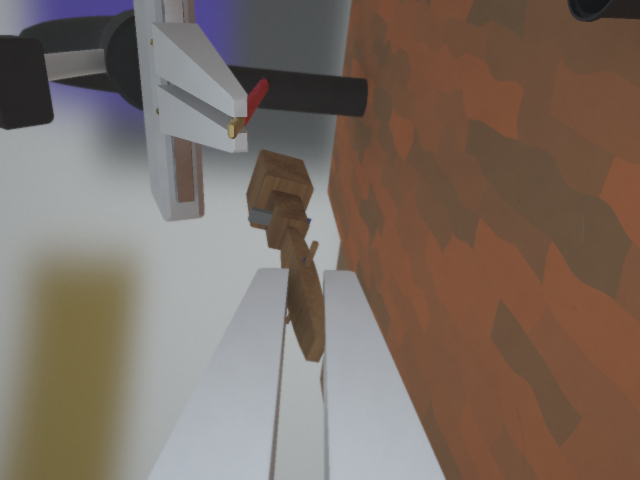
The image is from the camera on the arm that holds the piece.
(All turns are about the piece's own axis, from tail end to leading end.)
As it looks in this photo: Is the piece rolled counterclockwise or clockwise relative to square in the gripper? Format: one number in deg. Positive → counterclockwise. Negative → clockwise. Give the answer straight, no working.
-18
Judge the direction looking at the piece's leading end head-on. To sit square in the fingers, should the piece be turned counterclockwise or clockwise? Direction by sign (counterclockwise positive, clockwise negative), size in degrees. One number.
-18
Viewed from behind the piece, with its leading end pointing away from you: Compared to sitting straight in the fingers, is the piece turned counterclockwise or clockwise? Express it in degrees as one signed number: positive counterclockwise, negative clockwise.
-18
